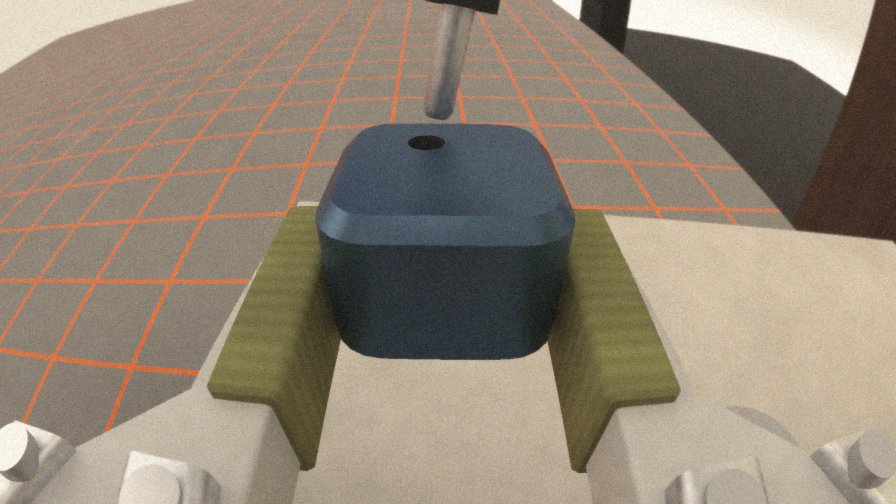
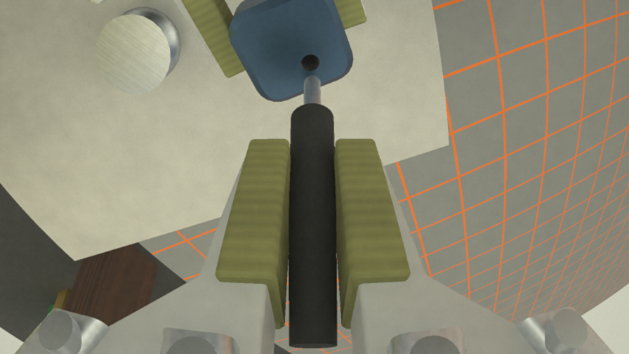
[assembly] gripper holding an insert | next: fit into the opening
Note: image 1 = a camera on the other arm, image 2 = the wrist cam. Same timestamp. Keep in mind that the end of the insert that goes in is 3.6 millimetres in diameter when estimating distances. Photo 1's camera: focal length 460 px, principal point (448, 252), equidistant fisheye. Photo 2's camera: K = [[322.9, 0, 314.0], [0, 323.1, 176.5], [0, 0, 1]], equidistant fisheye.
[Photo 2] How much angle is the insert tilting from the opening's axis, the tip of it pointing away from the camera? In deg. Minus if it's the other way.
-9

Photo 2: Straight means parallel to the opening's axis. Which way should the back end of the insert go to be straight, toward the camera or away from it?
Toward the camera, by 9°.

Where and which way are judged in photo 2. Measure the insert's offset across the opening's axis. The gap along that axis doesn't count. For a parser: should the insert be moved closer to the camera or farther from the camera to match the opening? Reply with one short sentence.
It should be moved closer to the camera.

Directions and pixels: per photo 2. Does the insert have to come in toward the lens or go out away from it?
in

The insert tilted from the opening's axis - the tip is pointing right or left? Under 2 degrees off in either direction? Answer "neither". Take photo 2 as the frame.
Right

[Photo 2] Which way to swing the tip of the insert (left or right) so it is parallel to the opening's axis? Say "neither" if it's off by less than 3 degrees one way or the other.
Left
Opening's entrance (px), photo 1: (426, 142)
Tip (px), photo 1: (436, 116)
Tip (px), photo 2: (312, 79)
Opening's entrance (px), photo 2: (310, 62)
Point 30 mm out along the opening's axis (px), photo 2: (335, 142)
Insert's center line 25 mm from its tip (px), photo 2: (312, 169)
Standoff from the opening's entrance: 1.8 mm
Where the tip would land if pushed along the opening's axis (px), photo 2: (311, 76)
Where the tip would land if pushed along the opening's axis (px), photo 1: (436, 131)

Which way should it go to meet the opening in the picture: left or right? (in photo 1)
Left

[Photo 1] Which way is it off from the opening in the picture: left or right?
Right
